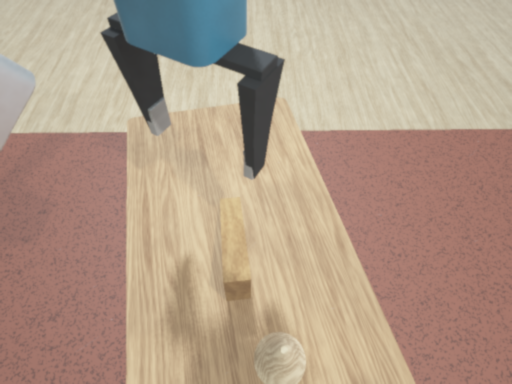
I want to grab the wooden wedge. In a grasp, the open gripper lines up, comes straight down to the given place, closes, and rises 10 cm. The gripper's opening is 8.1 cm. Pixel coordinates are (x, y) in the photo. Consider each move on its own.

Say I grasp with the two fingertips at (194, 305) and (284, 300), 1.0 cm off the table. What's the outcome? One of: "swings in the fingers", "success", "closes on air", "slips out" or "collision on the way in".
success

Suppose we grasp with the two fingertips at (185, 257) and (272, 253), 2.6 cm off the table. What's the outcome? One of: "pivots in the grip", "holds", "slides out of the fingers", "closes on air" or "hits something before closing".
holds

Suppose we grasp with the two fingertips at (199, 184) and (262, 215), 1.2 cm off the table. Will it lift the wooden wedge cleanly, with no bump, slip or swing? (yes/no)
no

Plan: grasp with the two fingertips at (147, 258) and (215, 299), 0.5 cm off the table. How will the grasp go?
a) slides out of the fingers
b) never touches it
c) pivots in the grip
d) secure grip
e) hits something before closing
e

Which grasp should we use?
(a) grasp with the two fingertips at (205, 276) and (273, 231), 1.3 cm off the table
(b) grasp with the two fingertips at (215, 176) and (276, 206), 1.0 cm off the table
(a)

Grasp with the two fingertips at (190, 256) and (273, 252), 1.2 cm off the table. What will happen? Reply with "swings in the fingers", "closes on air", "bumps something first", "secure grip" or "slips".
secure grip

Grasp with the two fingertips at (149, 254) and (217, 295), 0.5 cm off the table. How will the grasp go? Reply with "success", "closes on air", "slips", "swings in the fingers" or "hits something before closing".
hits something before closing

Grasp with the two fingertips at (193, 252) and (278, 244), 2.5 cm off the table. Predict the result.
It's held firmly, and lifts cleanly.

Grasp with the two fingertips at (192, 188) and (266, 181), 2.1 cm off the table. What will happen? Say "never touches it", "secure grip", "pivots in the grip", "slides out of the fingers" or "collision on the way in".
never touches it

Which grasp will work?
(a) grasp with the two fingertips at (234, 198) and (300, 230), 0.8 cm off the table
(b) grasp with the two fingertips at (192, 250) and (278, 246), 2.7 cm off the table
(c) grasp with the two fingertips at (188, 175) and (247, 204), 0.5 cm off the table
(b)
